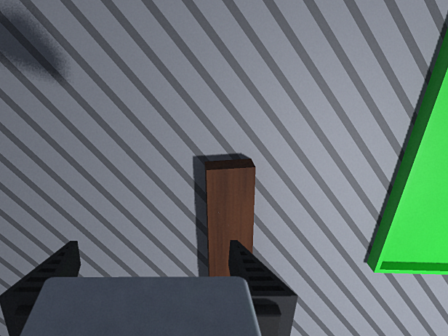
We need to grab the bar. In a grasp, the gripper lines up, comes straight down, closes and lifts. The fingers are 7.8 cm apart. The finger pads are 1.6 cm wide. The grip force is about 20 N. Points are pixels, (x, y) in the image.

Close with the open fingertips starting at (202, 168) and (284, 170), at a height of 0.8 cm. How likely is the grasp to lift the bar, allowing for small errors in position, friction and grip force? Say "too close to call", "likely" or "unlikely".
likely
